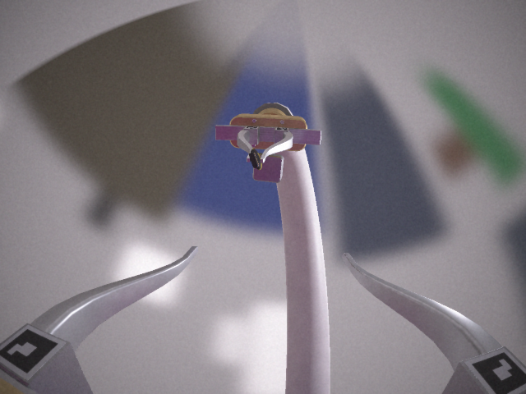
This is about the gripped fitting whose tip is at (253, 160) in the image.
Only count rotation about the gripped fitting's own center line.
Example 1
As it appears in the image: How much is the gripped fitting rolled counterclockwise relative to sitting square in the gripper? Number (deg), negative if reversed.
22

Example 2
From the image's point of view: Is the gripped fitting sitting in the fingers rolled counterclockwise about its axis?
yes
